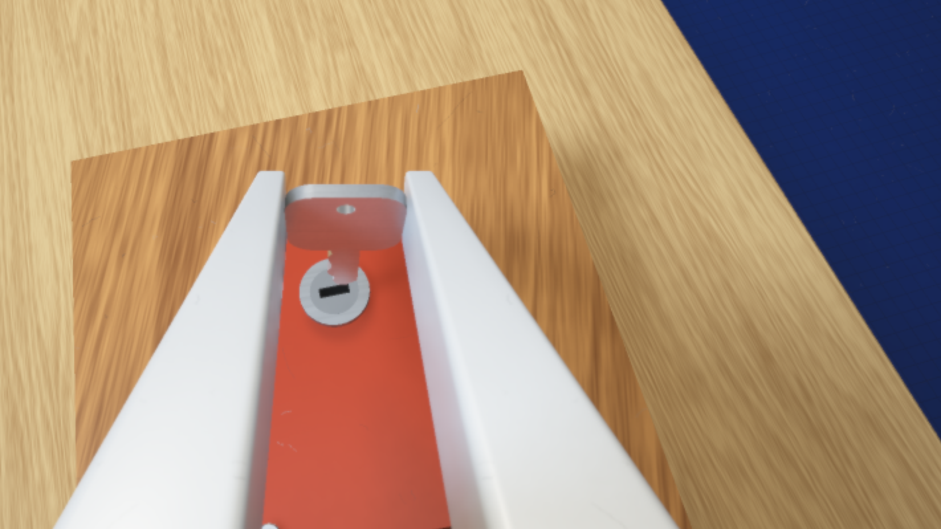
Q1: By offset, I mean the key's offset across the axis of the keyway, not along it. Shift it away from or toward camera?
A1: Away
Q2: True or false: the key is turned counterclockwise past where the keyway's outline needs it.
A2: False
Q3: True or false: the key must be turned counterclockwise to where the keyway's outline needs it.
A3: True
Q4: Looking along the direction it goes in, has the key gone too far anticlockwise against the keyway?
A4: No
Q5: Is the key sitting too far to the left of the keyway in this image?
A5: No
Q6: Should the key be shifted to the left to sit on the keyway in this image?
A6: Yes
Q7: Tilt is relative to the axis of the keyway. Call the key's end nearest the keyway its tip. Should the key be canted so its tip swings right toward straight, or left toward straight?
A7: Right
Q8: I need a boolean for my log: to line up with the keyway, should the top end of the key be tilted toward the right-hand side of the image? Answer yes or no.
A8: no
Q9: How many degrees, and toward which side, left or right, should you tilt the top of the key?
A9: 6 degrees, left
